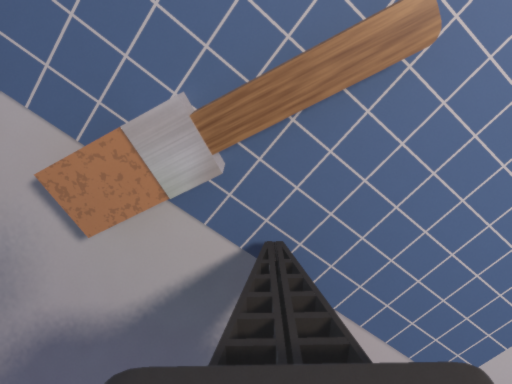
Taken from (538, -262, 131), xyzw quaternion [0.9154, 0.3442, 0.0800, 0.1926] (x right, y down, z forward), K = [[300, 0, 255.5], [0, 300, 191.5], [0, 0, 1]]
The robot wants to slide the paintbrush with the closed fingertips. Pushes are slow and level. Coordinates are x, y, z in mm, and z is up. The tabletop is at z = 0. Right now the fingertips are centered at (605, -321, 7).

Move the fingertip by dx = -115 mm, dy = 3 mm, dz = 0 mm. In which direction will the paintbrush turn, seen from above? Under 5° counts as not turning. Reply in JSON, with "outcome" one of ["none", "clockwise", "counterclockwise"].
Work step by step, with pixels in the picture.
The push goes from (273, 252) to (62, 87).
In the picture, it goes mostly left.
The center of mass is at (204, 131).
The push's line passes below the center of mass.
Pushing left, below the center of mass, turns it clockwise.
Answer: {"outcome": "clockwise"}
